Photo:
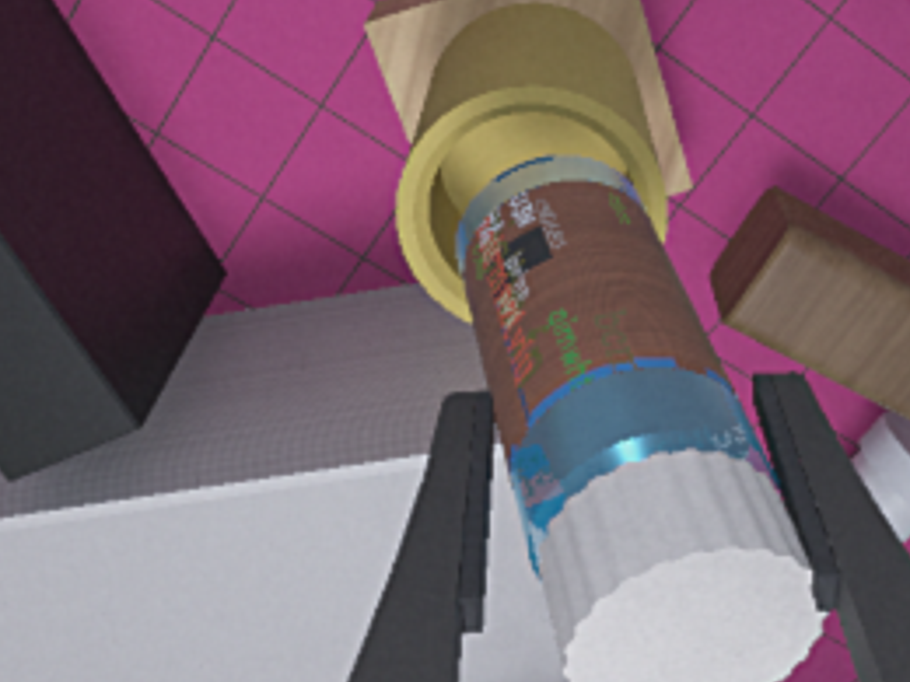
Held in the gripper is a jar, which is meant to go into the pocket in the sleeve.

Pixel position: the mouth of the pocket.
(532, 218)
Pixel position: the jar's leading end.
(549, 231)
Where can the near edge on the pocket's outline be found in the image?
(532, 116)
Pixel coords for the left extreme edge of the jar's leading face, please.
(469, 240)
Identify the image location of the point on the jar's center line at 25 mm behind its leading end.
(590, 345)
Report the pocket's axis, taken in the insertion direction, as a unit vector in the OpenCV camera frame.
[-0.03, -0.45, 0.89]
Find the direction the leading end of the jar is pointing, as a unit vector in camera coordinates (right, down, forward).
[-0.21, -0.59, 0.78]
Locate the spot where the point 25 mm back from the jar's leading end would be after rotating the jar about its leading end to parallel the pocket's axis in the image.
(551, 316)
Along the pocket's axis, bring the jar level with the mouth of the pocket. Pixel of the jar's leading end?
(548, 194)
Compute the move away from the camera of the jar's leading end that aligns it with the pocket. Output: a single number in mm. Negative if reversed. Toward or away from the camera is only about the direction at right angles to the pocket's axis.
3.7
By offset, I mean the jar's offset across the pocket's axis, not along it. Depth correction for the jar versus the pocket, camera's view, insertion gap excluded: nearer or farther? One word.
farther
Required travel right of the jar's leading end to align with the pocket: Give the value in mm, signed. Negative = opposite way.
-2.4
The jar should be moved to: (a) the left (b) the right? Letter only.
a
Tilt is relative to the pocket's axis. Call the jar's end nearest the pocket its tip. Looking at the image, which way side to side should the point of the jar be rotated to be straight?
Right
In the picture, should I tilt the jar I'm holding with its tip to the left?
No
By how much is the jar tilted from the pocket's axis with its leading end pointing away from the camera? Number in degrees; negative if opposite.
-10
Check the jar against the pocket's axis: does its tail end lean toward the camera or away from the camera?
away
